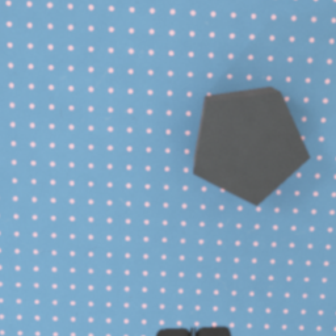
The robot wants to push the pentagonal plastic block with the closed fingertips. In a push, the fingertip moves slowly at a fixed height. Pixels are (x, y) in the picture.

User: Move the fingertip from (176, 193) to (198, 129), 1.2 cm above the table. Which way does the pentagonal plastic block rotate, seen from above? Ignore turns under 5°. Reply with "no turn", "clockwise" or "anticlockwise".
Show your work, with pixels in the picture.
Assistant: In the picture, it goes mostly up.
The center of mass is at (246, 141).
The push's line passes left of the center of mass.
Pushing up, left of the center of mass, turns it clockwise.
Answer: clockwise
